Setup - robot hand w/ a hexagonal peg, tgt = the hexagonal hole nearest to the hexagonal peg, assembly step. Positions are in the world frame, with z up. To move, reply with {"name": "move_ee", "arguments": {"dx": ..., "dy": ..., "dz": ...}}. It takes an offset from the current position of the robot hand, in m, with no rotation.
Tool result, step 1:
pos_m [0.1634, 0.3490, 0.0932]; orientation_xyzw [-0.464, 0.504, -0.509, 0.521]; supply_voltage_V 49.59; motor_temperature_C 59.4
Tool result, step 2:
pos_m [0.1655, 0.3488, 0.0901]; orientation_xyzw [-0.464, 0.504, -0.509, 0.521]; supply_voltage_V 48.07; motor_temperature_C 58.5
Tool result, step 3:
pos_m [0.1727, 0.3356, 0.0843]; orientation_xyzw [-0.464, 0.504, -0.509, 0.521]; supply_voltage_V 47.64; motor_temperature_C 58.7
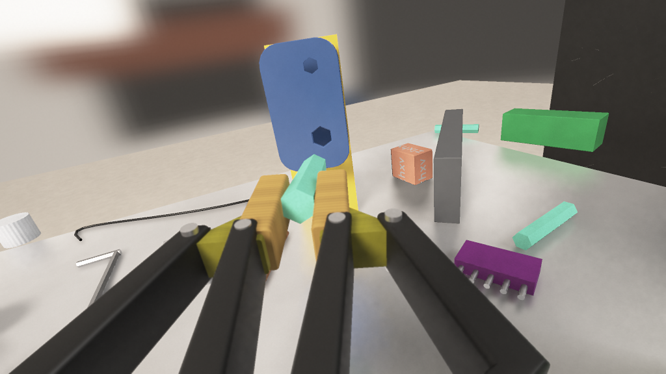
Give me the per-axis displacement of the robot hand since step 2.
[0.0072, -0.0132, -0.0058]
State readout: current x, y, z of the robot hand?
[0.1727, 0.3356, 0.0843]
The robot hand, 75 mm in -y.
{"name": "move_ee", "arguments": {"dx": 0.0000, "dy": -0.0750, "dz": 0.0000}}
